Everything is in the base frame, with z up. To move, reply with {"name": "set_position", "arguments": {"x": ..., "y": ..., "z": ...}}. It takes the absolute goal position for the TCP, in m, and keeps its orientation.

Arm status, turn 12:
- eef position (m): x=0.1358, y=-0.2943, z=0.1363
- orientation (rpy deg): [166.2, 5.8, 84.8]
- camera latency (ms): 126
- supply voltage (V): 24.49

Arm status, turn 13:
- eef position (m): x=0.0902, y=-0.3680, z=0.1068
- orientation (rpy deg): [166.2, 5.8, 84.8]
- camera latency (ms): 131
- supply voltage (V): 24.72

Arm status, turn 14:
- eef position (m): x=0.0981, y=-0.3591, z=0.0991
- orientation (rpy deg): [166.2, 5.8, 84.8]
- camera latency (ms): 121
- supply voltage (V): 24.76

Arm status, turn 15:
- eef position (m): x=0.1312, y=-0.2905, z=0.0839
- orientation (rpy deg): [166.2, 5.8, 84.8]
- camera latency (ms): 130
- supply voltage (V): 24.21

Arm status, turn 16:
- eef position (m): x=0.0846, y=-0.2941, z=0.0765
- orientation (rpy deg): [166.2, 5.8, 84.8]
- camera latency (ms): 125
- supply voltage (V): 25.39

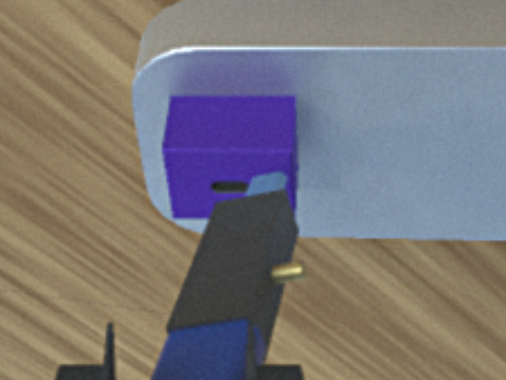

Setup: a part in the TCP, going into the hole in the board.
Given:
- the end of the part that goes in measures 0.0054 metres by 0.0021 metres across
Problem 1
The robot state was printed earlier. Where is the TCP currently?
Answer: x=0.0846, y=-0.2941, z=0.0765

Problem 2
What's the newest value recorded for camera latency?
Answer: 125 ms

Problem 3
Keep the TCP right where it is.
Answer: {"name": "set_position", "arguments": {"x": 0.0846, "y": -0.2941, "z": 0.0765}}

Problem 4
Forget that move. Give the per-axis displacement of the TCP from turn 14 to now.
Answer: x=-0.0135, y=0.0650, z=-0.0226
